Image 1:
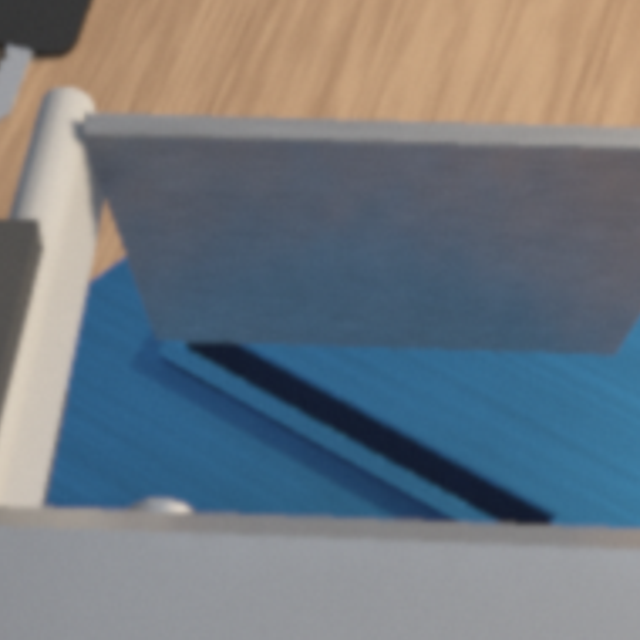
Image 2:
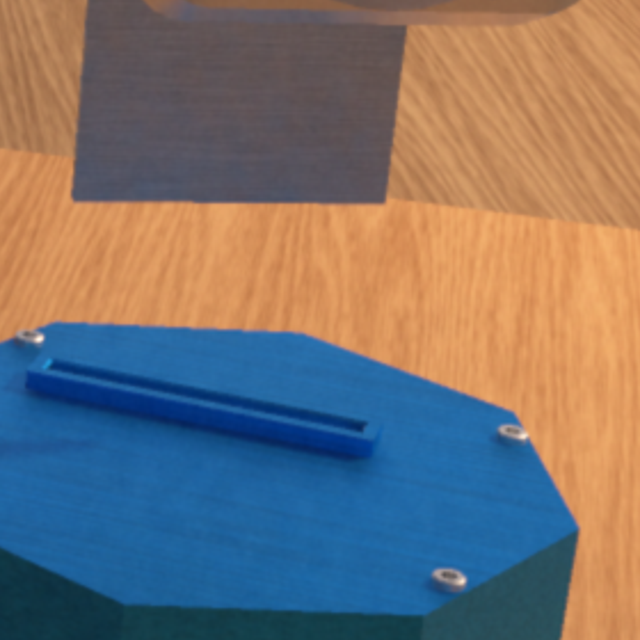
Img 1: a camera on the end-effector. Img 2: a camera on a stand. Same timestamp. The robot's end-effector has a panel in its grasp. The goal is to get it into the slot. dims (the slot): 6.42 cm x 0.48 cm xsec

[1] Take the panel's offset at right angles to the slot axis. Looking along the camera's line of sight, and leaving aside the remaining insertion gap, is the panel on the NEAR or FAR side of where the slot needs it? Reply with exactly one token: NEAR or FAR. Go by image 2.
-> FAR

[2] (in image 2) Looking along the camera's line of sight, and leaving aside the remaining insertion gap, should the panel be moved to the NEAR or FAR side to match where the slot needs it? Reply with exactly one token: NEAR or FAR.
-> NEAR

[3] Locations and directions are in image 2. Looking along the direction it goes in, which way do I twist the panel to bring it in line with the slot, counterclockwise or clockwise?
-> Twist it 27° clockwise.
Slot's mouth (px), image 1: (362, 428)
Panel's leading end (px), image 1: (384, 339)
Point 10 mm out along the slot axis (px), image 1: (365, 413)
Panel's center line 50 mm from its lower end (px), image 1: (403, 199)
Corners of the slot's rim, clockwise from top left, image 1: (197, 321), (552, 515), (539, 543), (182, 345)
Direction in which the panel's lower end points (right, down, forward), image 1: [0.02, 0.45, 0.89]
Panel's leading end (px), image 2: (228, 201)
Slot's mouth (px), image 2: (203, 394)
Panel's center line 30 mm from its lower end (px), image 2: (244, 52)
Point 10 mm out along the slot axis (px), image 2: (209, 348)
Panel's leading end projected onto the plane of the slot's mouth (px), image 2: (207, 388)
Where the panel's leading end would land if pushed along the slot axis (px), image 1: (371, 410)
